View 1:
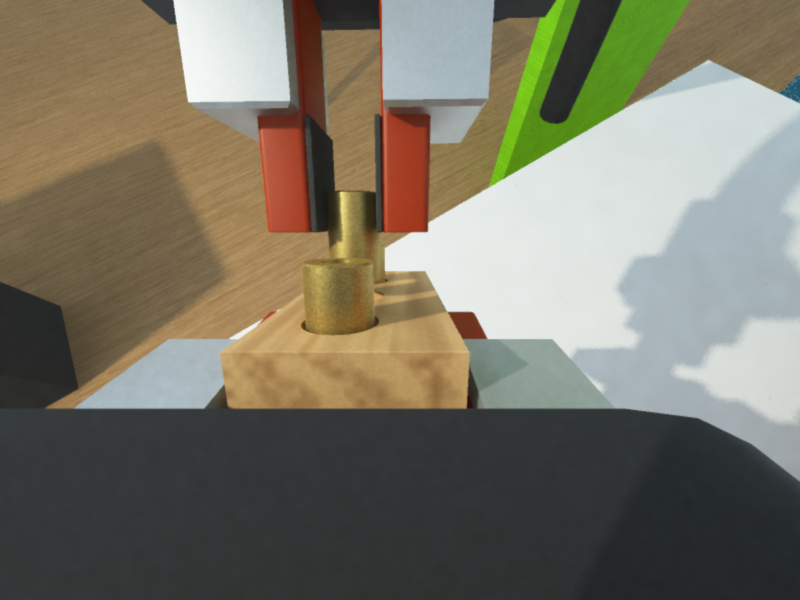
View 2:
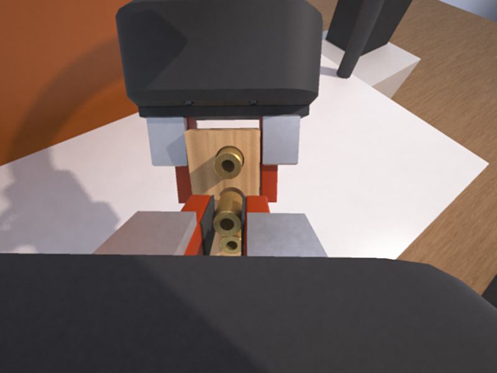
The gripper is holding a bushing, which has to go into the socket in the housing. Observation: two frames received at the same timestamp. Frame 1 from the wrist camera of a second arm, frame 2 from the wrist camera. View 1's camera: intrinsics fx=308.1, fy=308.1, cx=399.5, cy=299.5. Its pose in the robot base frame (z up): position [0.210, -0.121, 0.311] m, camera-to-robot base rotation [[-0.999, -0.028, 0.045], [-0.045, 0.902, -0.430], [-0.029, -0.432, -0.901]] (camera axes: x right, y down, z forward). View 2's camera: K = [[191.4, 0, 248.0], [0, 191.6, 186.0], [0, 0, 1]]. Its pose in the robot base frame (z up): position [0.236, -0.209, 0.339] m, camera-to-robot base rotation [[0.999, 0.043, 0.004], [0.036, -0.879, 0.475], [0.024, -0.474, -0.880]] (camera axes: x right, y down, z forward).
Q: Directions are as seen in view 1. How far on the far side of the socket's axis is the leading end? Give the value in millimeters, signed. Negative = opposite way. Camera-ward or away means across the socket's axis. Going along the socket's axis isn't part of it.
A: -0.4
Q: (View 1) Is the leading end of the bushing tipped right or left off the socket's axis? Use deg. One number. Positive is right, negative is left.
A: 0
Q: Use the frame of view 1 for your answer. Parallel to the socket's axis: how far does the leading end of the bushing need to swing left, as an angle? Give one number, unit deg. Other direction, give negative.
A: 0
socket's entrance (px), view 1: (356, 295)
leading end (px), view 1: (356, 278)
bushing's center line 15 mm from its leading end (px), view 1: (354, 224)
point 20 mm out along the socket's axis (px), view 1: (354, 224)
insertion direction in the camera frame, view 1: [0.00, 0.97, 0.24]
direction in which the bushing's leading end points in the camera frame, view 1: [0.00, 0.97, 0.24]
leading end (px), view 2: (230, 202)
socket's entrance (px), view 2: (231, 199)
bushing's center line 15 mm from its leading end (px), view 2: (228, 215)
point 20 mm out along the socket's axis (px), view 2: (228, 216)
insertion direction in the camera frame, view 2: [0.00, -0.38, 0.93]
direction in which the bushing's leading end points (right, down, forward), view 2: [0.00, -0.38, 0.93]
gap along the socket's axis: 5.2 mm
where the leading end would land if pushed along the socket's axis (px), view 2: (231, 198)
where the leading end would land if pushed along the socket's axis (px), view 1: (356, 296)
